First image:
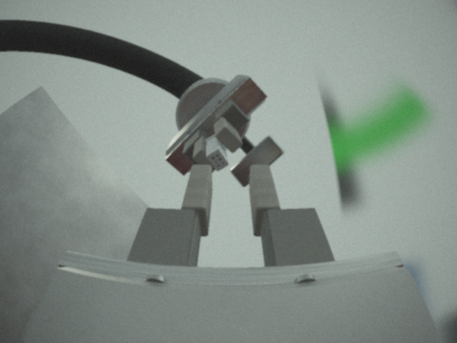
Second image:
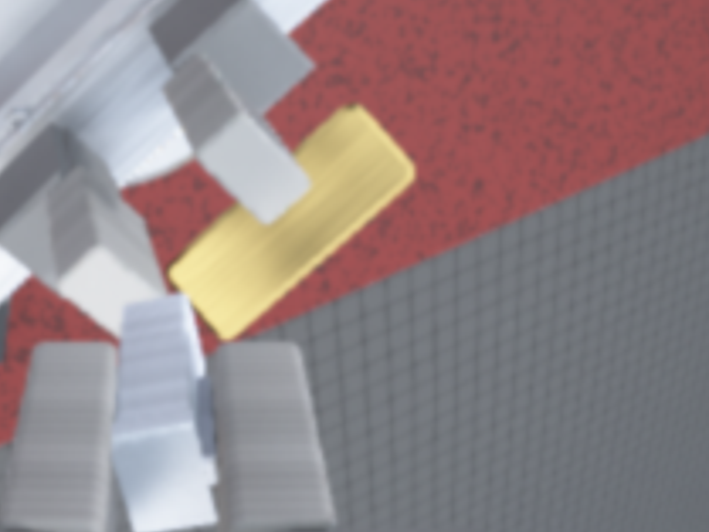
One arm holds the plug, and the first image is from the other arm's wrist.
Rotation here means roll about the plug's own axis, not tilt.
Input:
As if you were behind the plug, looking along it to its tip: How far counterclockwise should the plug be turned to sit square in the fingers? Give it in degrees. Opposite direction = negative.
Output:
-12
